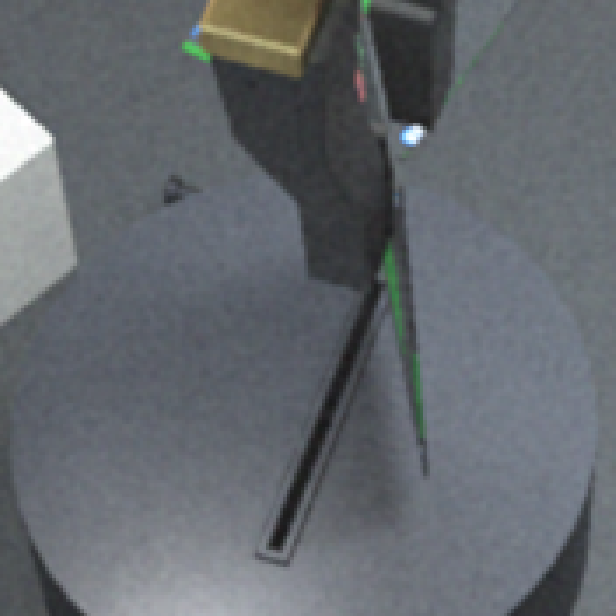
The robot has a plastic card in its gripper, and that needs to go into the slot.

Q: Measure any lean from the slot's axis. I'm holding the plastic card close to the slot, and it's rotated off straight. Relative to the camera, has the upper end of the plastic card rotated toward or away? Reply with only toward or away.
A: away
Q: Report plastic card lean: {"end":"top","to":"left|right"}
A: {"end":"top","to":"left"}
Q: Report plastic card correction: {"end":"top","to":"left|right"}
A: {"end":"top","to":"right"}
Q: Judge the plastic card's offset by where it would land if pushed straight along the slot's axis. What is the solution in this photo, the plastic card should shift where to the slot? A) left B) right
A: A
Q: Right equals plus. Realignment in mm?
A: -13.2 mm
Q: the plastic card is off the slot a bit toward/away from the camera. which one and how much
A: away, 7.4 mm
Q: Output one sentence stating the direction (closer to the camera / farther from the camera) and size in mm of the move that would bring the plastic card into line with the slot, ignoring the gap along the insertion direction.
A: Move it 7.4 mm closer to the camera.
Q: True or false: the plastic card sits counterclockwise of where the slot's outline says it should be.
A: True.
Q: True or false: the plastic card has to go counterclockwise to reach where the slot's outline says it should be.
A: False.
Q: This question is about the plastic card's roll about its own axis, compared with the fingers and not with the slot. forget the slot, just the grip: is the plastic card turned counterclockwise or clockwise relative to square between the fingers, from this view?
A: counterclockwise
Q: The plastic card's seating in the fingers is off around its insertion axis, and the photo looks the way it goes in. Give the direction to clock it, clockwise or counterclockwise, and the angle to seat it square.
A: clockwise, 28°
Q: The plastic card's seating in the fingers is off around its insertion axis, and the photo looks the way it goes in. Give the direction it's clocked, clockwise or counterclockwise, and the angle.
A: counterclockwise, 28°
